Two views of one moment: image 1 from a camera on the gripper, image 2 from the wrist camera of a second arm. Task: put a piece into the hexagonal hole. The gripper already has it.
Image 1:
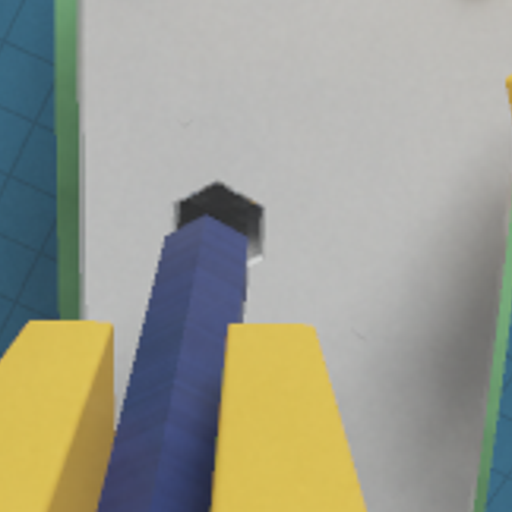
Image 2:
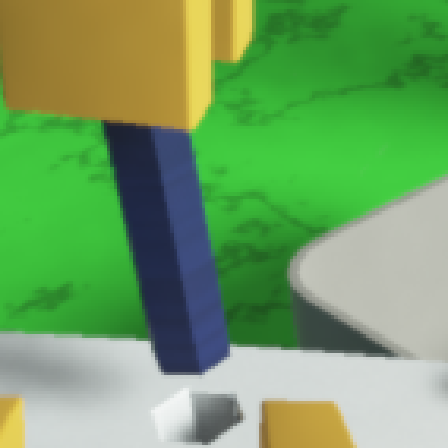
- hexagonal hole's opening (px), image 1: (216, 231)
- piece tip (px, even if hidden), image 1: (207, 256)
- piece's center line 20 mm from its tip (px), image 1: (190, 350)
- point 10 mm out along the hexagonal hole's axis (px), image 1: (212, 269)
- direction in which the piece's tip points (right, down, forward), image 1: [0.04, -0.54, 0.84]
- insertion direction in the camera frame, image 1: [0.01, -0.51, 0.86]
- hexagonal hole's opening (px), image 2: (197, 414)
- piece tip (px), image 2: (192, 357)
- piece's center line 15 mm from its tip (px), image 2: (168, 239)
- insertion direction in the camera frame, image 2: [0.13, 0.71, 0.69]
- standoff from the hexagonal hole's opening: 7.6 mm
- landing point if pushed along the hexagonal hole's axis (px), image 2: (202, 411)
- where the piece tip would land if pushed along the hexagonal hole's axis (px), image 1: (210, 228)
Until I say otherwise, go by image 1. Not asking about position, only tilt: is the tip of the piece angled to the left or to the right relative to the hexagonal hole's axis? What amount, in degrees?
1° right
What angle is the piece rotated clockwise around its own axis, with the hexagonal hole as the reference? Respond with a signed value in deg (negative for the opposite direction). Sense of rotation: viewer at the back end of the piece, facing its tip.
-1
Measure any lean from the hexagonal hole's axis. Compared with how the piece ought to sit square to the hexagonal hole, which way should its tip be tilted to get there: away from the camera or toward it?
Away from the camera
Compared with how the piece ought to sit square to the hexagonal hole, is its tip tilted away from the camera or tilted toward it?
Toward it
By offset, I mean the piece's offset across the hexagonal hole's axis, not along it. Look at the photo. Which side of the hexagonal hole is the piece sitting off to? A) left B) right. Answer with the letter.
A
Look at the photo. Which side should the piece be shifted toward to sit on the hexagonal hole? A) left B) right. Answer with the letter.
B
